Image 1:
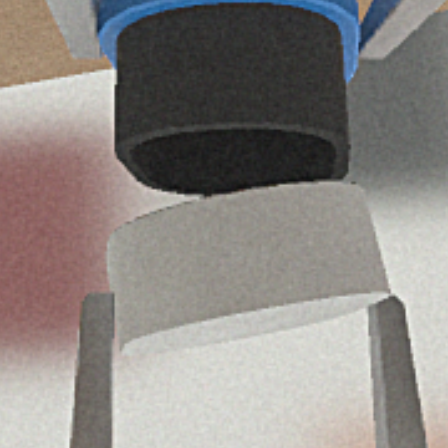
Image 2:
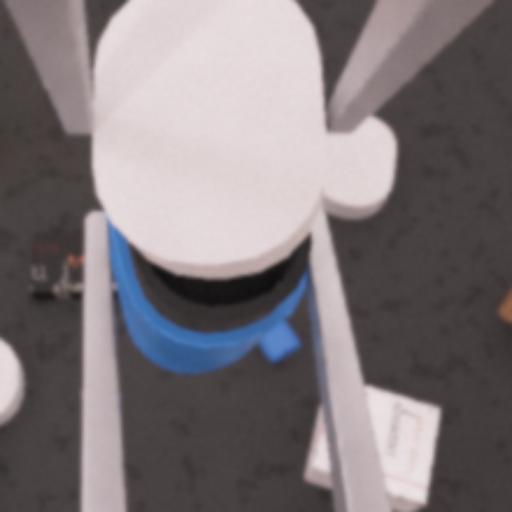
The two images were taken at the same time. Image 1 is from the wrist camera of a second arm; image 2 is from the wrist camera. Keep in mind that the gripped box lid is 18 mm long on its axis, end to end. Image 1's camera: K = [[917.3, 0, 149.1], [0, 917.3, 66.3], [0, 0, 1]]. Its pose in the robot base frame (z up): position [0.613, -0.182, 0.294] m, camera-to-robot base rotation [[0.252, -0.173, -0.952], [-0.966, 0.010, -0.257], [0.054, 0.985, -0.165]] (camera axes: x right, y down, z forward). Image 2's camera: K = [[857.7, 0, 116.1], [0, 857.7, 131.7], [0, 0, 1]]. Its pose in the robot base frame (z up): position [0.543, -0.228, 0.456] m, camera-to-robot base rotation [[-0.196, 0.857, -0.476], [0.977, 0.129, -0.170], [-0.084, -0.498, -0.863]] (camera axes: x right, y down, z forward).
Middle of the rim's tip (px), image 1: [236, 165]
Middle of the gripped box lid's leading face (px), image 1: [227, 227]
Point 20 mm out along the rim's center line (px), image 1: [239, 282]
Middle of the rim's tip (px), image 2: [210, 197]
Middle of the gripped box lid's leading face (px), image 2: [213, 137]
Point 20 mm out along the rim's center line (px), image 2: [219, 169]
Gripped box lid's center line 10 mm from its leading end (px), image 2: [209, 122]
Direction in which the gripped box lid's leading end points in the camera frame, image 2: [0.19, 0.31, 0.93]
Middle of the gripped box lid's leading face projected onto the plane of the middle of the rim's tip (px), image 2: [209, 151]
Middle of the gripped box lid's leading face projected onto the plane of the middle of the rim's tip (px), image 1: [226, 178]
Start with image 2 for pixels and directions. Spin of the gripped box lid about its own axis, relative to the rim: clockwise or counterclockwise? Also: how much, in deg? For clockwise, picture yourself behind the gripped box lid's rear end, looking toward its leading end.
Clockwise, 14 degrees
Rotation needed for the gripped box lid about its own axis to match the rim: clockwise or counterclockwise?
Counterclockwise
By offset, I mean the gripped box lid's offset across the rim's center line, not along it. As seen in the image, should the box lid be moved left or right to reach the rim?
Right
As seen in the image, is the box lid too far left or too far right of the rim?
Too far left
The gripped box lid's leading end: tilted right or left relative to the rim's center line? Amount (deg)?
Right, 9 degrees
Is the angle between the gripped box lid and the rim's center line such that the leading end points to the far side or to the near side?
Far side
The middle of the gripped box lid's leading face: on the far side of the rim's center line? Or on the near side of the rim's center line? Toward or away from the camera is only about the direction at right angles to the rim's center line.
Far side
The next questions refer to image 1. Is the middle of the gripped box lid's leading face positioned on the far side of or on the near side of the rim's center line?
Far side
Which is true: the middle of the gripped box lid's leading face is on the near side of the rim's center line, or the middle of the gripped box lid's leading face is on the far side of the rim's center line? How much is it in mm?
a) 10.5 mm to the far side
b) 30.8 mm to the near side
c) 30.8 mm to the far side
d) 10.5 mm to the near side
a
